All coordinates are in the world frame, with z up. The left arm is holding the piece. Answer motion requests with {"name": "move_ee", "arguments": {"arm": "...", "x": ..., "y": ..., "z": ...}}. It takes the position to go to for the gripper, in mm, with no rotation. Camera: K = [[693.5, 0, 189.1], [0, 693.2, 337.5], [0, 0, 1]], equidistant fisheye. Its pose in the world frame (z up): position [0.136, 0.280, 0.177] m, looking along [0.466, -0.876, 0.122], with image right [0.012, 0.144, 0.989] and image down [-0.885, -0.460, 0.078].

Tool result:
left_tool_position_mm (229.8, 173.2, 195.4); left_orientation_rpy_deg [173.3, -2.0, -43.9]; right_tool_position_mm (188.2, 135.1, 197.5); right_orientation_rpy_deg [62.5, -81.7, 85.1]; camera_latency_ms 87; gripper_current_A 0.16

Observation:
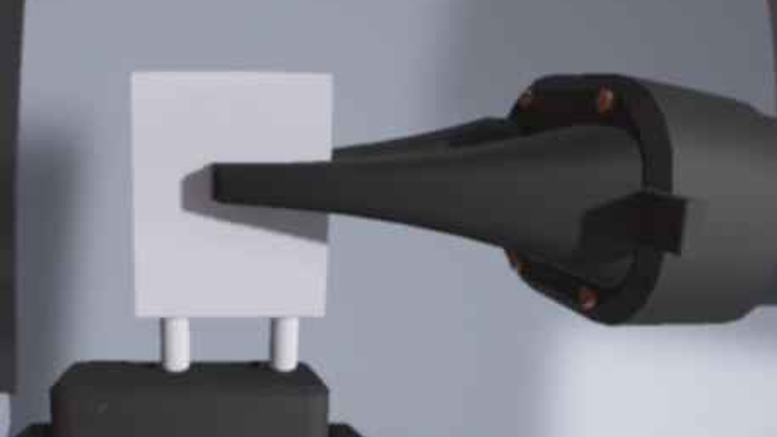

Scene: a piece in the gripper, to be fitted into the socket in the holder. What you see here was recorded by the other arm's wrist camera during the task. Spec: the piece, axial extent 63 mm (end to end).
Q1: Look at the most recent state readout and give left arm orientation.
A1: [173.3, -2.0, -43.9]
